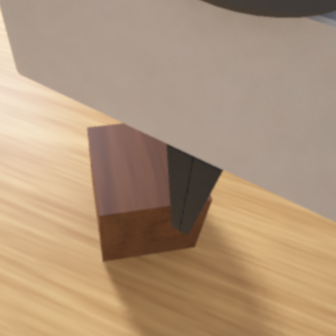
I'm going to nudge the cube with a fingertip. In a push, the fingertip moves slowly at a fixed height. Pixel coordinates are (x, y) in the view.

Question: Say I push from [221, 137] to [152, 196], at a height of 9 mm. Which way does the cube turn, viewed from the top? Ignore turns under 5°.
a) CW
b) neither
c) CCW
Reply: c
